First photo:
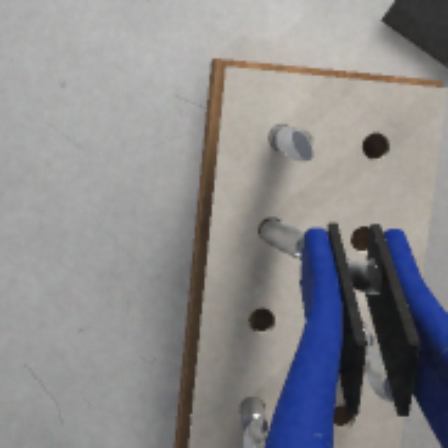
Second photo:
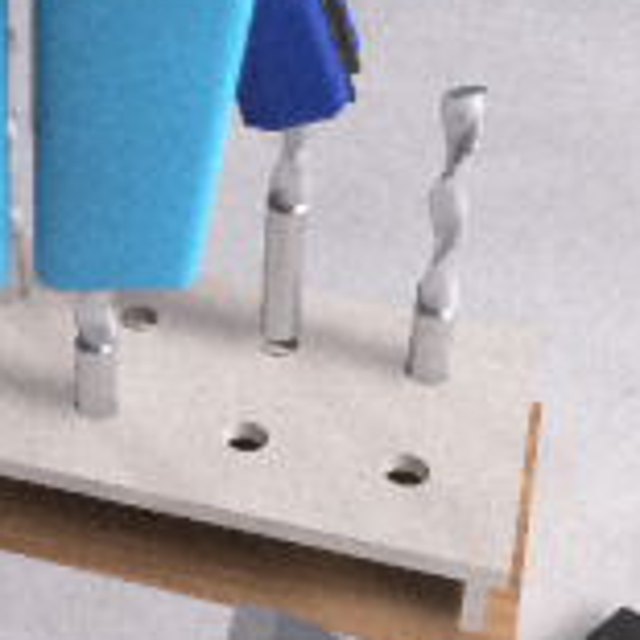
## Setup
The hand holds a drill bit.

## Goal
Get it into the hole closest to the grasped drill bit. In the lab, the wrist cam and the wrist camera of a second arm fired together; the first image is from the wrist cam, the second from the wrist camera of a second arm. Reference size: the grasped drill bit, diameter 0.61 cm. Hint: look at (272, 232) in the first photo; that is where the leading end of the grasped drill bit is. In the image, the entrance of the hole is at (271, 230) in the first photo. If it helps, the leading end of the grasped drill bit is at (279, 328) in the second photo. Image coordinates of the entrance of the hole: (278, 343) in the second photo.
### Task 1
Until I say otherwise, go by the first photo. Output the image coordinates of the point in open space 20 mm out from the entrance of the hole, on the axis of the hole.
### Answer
(278, 243)

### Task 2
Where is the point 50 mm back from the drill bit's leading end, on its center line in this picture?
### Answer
(346, 265)

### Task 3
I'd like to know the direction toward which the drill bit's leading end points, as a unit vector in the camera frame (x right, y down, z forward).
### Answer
[-0.20, -0.13, 0.97]

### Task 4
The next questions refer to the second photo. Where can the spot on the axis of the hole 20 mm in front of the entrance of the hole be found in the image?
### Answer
(285, 238)

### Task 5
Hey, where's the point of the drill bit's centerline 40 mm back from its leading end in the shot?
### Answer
(292, 139)

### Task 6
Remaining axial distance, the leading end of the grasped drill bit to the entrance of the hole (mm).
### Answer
2.9 mm

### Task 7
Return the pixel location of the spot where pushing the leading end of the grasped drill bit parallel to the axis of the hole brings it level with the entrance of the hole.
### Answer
(278, 343)

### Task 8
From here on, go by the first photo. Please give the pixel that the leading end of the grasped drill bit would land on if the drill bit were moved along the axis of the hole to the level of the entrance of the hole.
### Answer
(271, 230)

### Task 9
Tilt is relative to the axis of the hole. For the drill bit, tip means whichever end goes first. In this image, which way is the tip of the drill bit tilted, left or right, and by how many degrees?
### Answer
Left, 12 degrees

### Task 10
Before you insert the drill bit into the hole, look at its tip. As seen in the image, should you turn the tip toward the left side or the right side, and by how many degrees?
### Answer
The right side, 12 degrees

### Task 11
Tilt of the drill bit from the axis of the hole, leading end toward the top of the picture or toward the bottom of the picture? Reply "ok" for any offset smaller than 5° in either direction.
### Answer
ok

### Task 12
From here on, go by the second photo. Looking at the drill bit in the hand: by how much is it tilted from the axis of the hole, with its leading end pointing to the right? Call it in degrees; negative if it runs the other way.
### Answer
0
